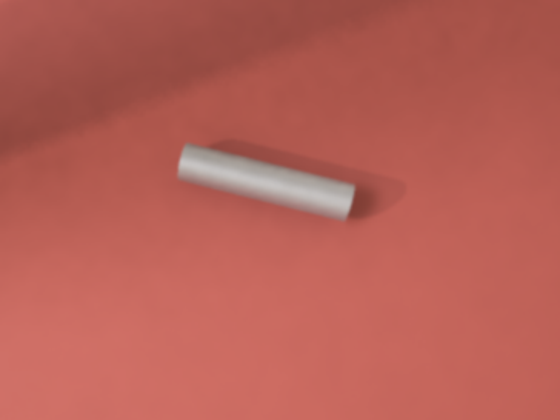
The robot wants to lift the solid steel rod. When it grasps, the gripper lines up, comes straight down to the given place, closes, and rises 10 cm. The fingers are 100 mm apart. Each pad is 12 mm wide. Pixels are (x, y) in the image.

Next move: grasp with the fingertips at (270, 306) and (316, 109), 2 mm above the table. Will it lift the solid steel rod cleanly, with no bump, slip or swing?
Yes
